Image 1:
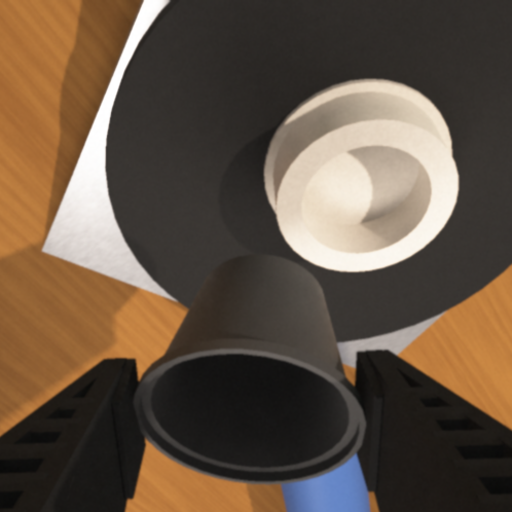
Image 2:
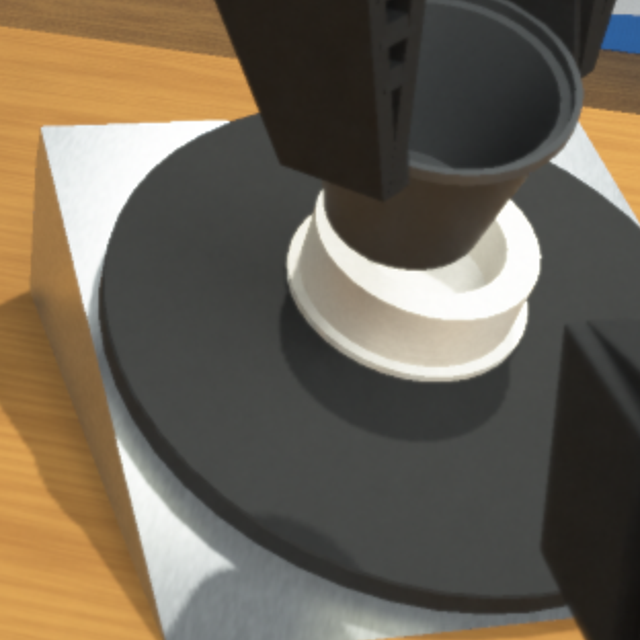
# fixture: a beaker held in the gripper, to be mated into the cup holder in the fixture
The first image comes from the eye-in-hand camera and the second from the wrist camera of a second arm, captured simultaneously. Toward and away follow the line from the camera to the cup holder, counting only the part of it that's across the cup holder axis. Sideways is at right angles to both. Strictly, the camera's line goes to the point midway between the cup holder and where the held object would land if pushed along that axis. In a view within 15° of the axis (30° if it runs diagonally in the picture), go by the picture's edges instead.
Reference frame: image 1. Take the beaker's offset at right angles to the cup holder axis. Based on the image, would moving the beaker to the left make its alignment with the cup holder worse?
Yes
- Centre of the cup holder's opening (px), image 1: (366, 203)
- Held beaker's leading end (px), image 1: (262, 302)
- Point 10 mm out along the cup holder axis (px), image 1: (374, 231)
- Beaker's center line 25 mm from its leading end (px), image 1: (249, 406)
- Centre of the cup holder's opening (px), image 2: (427, 232)
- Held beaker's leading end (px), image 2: (403, 207)
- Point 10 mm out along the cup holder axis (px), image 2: (444, 192)
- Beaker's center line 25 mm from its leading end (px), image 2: (438, 92)
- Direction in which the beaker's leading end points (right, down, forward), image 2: [-0.02, 0.64, 0.77]
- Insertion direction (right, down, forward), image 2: [-0.12, 0.69, 0.71]
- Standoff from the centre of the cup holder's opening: 24.4 mm
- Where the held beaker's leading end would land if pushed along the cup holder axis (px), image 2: (361, 312)
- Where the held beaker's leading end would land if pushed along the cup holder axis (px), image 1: (257, 226)
